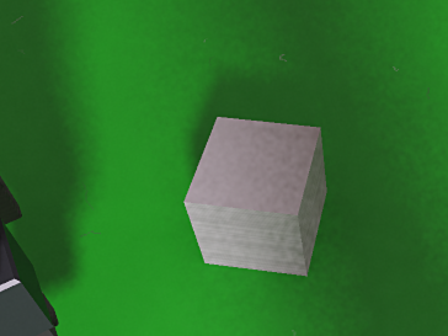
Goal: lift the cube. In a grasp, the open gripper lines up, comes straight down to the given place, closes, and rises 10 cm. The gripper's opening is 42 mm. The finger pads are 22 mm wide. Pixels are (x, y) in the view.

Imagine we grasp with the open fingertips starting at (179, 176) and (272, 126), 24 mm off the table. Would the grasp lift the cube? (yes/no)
no
